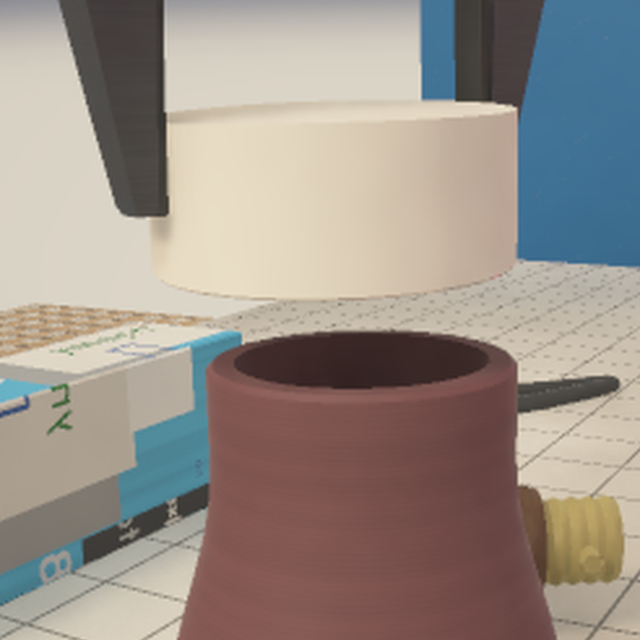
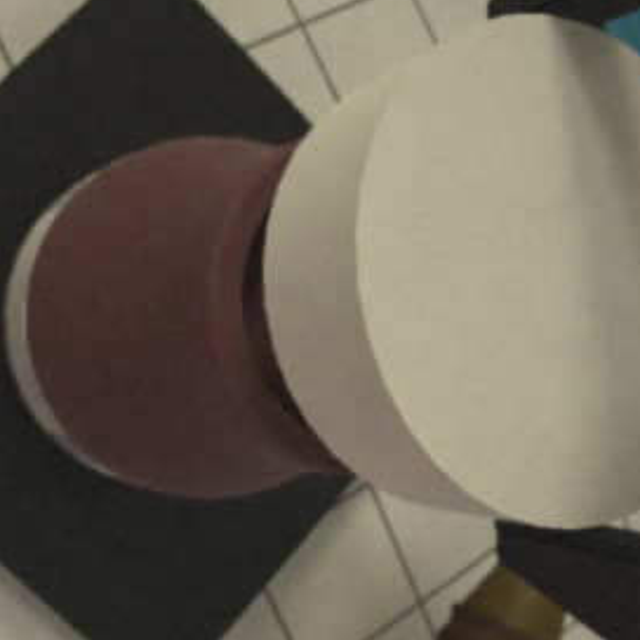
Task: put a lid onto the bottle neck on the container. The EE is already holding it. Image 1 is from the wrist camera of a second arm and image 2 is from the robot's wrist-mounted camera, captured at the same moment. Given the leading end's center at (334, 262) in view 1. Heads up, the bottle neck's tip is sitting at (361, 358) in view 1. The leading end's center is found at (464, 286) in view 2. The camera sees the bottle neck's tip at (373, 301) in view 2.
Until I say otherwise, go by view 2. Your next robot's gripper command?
Swing the lid's tail end 2.3 degrees down in the image and 2.1 degrees farther from the camera, pivoting on its leading end. Shift the lid 0.6 mm down in the image and 3.5 mm closer to the camera. Then push it straight on.
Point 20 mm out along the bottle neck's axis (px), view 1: (358, 169)
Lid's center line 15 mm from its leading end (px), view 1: (330, 121)
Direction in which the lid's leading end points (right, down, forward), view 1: [0.02, 0.96, 0.29]
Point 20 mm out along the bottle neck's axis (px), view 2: (503, 289)
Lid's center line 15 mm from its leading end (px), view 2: (571, 267)
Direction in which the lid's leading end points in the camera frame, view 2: [-0.25, 0.04, 0.97]
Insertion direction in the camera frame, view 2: [-0.29, 0.00, 0.96]
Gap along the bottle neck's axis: 10.0 mm
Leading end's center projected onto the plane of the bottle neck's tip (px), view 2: (403, 292)
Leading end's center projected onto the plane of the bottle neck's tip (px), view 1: (336, 354)
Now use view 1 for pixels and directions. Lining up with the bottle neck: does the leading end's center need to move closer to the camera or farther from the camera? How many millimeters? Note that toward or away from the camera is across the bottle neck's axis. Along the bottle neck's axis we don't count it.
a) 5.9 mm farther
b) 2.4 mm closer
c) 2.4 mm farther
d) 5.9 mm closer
b
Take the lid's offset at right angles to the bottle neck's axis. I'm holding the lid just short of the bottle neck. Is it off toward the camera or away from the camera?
It's off away from the camera.
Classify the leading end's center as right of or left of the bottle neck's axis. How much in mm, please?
Left, 2.7 mm
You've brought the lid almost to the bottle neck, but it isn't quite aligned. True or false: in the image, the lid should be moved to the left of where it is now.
False
